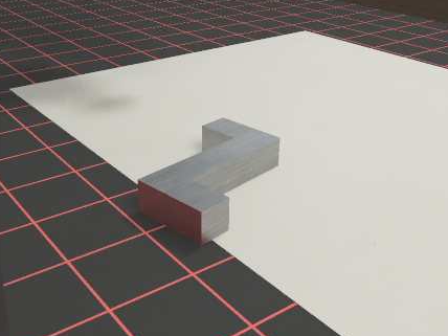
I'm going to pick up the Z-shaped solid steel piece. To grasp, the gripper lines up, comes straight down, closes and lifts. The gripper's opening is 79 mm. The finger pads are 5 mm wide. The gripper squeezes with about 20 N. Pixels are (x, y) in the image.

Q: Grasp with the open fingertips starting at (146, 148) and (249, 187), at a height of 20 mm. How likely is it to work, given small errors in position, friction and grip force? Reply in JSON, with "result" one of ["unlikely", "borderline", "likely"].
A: {"result": "borderline"}
